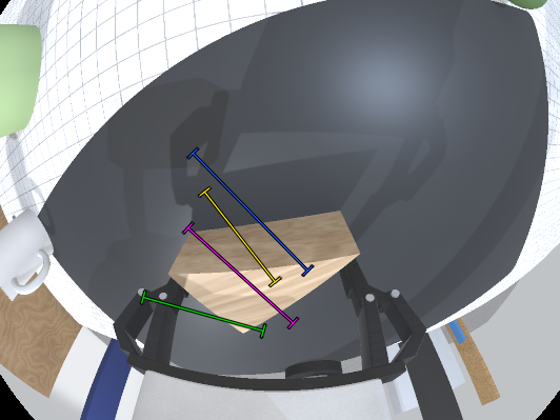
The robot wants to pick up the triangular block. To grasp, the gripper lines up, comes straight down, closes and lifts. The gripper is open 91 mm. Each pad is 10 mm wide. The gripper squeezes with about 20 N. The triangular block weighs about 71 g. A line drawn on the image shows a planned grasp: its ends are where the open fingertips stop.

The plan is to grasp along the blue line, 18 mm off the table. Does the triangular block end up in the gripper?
Yes
